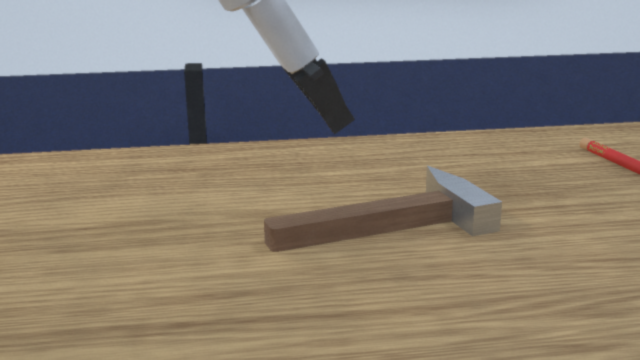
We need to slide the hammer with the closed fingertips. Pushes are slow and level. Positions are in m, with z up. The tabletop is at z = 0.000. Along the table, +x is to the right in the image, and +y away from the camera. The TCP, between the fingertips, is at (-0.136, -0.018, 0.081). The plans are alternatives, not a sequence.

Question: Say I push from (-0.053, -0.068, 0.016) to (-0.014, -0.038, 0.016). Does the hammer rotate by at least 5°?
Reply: Yes

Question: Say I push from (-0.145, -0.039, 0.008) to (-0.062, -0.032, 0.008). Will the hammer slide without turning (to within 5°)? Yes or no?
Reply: No

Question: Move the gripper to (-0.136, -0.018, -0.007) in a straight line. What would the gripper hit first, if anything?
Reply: The table
